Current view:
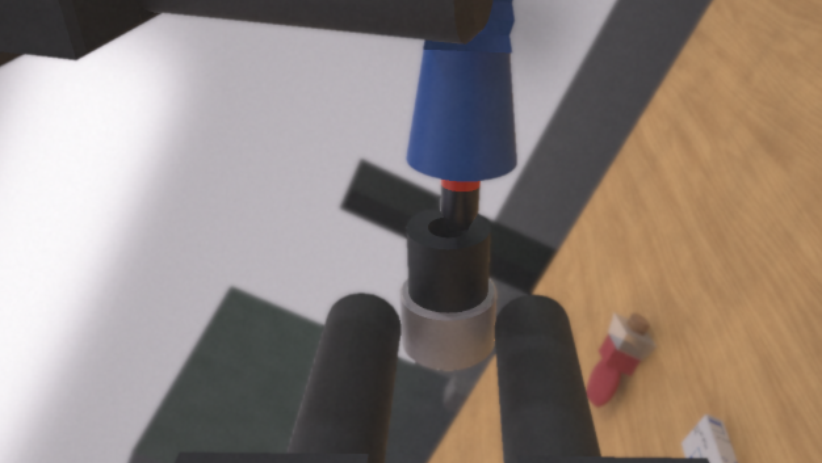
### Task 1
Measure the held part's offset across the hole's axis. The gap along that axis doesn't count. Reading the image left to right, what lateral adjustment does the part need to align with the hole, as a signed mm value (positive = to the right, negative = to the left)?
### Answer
-1.7 mm
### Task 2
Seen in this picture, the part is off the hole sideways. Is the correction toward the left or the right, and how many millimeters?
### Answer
Toward the left, 1.7 mm
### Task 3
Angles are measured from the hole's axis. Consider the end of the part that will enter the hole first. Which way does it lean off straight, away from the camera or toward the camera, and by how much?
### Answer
Toward the camera, 4°
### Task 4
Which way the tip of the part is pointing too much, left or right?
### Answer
It points too much to the left.
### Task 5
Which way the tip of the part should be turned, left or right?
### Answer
It should be turned to the right.
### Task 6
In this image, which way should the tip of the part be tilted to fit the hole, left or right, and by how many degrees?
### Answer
Right, 2 degrees
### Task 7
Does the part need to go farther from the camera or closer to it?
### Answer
Farther from the camera, by 1.6 mm.
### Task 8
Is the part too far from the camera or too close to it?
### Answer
Too close to the camera, by 1.6 mm.
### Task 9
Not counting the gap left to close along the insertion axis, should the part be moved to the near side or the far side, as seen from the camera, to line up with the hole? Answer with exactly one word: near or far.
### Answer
far
